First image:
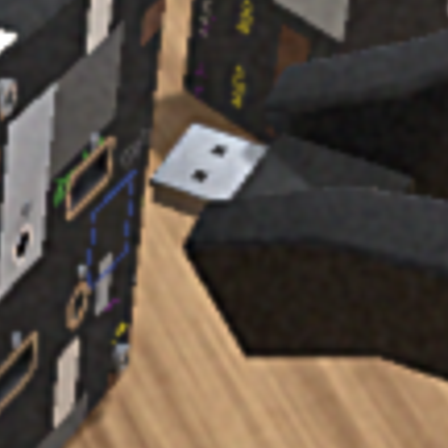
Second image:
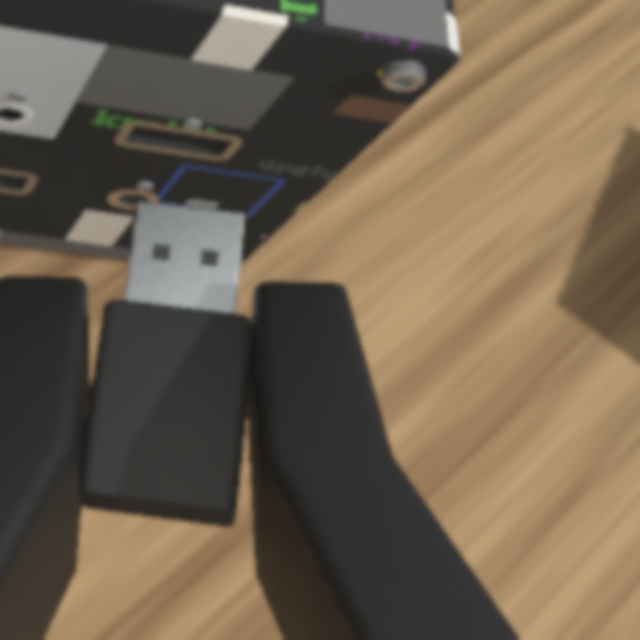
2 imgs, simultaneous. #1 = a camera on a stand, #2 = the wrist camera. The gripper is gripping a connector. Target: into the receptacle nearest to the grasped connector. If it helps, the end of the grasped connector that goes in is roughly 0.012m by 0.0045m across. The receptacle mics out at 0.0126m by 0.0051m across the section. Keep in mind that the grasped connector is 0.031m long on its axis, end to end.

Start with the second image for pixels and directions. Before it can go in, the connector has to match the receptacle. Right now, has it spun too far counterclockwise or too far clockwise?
counterclockwise

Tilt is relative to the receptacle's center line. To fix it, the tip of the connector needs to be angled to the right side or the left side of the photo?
It needs to be angled to the left side.

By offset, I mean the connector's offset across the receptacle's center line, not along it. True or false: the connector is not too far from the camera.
True

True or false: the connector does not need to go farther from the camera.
False

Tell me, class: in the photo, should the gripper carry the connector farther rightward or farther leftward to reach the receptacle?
It should carry it farther leftward.

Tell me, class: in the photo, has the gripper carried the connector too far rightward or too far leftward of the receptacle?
It has carried it too far rightward.

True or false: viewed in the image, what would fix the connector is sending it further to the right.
False
